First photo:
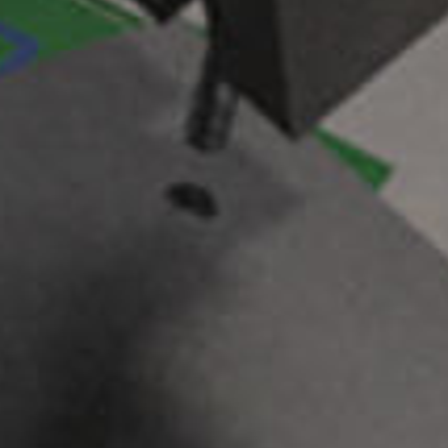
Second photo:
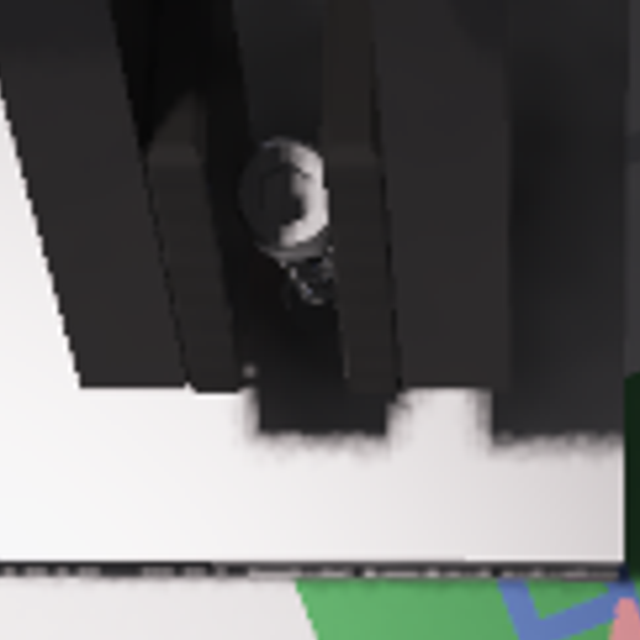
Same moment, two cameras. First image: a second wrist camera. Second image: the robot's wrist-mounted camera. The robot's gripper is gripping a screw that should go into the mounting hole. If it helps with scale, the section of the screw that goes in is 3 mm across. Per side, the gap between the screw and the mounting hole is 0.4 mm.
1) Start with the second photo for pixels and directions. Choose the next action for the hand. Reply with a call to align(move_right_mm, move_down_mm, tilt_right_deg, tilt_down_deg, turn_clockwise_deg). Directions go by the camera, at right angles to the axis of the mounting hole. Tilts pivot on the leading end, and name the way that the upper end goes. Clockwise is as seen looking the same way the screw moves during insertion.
align(-0.3, 0.1, 0, 0, 0)
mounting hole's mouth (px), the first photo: [191, 201]
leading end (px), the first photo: [203, 140]
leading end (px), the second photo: [318, 273]
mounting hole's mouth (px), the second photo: [320, 295]
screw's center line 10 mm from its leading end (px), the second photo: [301, 230]
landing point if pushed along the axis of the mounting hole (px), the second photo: [326, 292]
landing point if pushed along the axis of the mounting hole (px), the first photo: [186, 199]
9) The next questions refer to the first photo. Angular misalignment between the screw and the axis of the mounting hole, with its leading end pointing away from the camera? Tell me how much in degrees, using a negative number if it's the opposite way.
0
